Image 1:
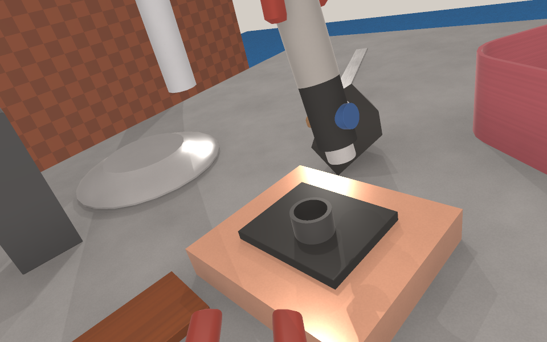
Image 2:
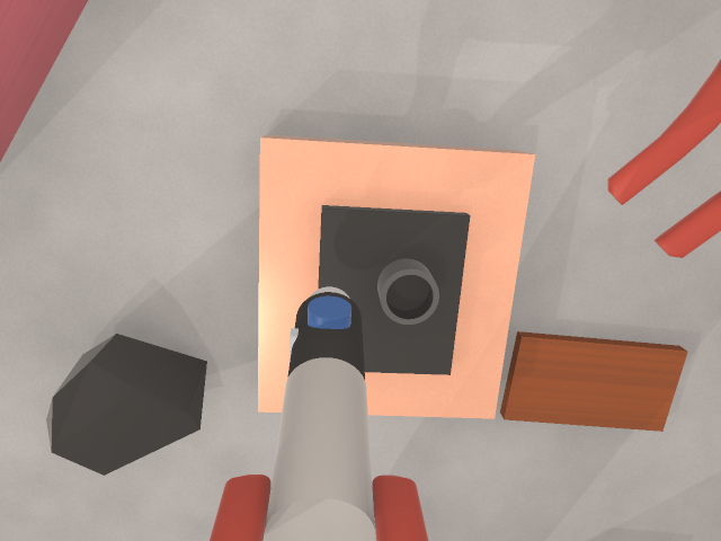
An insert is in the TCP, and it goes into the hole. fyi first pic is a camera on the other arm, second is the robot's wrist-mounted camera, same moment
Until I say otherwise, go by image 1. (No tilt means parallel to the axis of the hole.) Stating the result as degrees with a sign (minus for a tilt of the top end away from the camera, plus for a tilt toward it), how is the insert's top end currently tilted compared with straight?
-8°

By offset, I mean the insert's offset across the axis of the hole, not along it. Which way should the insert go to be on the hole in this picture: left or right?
left

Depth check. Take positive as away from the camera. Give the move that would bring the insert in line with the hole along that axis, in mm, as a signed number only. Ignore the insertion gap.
-18

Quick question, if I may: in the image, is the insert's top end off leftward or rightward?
It is off 8° leftward.
